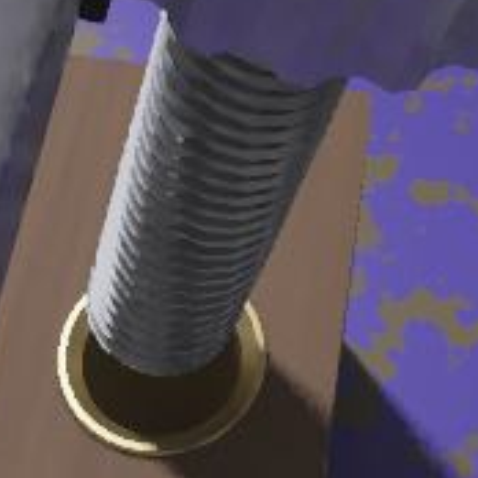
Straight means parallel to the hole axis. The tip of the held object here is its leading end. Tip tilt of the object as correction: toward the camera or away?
As correction, the tip should be tilted 3° toward the camera.
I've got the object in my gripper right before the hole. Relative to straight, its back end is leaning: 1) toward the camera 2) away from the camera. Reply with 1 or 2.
1
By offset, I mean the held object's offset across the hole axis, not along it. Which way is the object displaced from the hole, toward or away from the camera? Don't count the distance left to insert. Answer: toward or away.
away
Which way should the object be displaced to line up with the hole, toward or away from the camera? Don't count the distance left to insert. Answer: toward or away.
toward
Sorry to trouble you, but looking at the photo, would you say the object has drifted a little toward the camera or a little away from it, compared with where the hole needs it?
away
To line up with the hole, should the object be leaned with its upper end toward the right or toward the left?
Its upper end should be leaned toward the left.
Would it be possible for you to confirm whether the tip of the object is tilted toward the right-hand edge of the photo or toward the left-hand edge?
It is tilted toward the left-hand edge.
